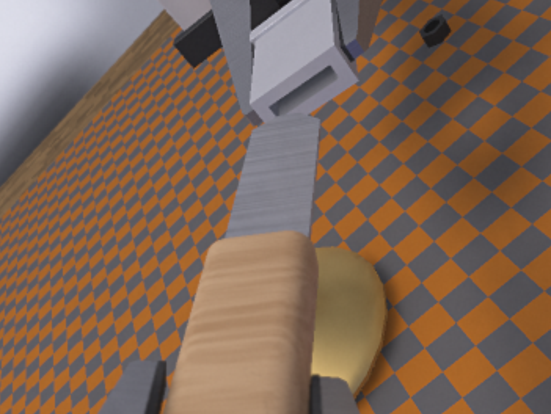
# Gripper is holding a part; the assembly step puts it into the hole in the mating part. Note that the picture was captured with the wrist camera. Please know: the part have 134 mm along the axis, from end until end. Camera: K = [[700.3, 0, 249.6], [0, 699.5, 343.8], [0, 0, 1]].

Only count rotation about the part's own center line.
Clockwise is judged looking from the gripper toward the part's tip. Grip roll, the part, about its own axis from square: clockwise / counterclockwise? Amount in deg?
17° counterclockwise
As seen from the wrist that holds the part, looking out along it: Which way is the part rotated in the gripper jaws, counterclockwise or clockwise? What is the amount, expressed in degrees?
17° counterclockwise
